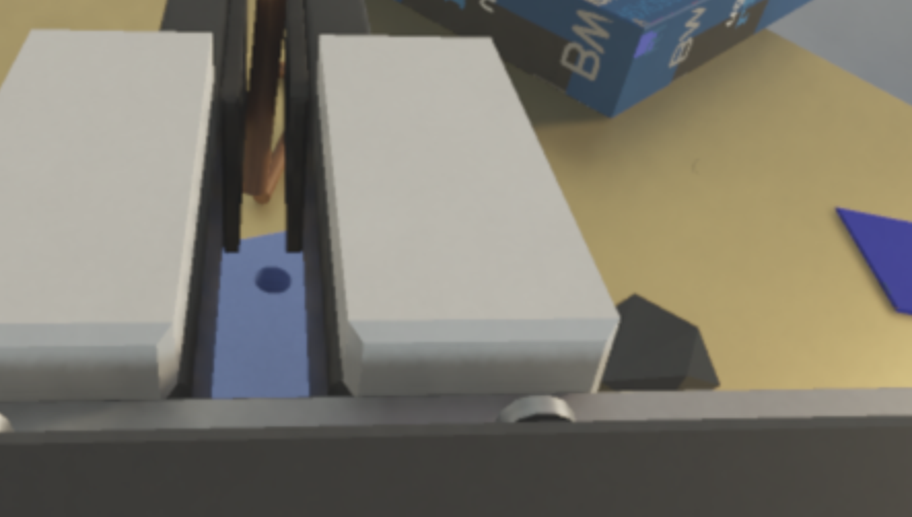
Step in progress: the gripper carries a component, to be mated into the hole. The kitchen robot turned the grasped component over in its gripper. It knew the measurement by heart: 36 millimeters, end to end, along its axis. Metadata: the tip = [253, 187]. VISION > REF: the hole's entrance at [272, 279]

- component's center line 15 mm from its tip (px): [261, 102]
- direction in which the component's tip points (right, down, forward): [-0.13, 0.89, 0.44]
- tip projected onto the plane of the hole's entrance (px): [243, 273]
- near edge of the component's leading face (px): [251, 195]
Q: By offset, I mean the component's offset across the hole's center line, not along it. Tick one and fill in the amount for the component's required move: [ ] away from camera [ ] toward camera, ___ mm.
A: Toward camera, 1 mm
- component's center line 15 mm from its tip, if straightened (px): [262, 105]
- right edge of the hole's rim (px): [291, 282]
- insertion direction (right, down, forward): [-0.14, 0.85, 0.50]
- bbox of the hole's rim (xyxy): [253, 266, 291, 293]
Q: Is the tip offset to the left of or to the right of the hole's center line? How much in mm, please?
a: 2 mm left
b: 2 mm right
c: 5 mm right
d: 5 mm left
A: d
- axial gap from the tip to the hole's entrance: 18 mm
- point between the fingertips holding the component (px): [266, 37]
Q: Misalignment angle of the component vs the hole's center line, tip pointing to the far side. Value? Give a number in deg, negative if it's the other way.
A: -4
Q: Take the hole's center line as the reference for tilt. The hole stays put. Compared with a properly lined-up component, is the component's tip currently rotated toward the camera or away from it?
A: The tip is rotated 4° toward the camera.
